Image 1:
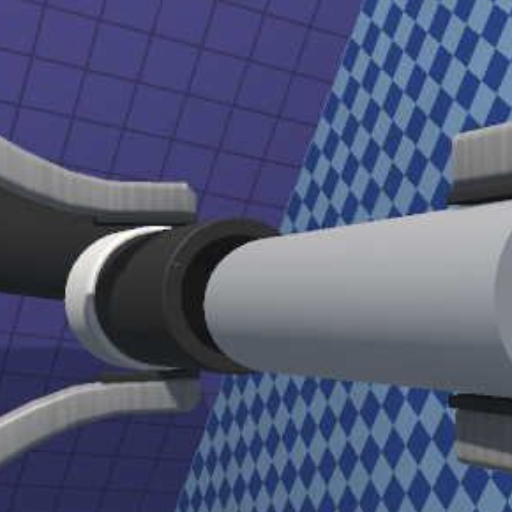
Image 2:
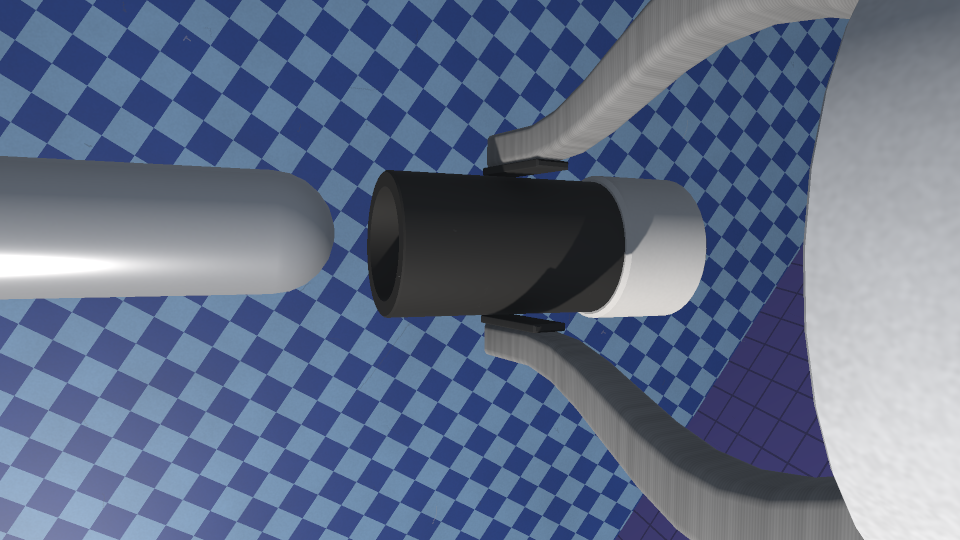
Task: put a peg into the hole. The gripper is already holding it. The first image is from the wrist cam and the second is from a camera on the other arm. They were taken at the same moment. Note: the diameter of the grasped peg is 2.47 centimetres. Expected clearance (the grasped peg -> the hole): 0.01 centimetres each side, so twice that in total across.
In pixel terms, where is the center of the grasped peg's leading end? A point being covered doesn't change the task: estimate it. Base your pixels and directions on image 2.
[332, 233]
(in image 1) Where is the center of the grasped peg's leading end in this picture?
[248, 306]
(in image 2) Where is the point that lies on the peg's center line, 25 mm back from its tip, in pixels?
[200, 231]
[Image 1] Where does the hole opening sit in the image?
[240, 296]
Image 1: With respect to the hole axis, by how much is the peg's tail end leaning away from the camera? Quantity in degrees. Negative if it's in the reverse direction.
-1
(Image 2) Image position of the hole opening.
[383, 244]
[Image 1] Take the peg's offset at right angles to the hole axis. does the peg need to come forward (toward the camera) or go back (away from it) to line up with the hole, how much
back, 2.9 mm
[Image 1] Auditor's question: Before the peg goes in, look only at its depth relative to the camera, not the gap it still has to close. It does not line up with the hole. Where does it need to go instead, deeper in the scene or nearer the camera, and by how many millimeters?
Deeper in the scene, 2.9 mm
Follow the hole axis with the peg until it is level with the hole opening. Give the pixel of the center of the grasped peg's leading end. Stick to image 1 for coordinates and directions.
[227, 306]
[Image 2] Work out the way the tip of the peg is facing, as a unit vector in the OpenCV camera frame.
[0.92, -0.01, 0.40]
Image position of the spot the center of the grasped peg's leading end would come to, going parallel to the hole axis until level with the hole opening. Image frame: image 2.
[386, 234]
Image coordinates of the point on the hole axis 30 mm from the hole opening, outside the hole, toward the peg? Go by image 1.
[301, 293]
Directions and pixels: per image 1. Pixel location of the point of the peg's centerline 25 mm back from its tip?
[300, 304]
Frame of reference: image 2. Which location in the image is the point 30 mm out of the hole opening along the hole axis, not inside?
[236, 242]
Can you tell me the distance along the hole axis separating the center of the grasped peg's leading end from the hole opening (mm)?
11.6
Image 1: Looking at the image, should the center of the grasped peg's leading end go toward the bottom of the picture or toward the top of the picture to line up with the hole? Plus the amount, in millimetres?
2.1 mm up
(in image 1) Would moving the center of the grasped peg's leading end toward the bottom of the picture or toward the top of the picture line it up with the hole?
Up
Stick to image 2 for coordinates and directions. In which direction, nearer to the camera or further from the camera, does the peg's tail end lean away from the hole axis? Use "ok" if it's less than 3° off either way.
ok
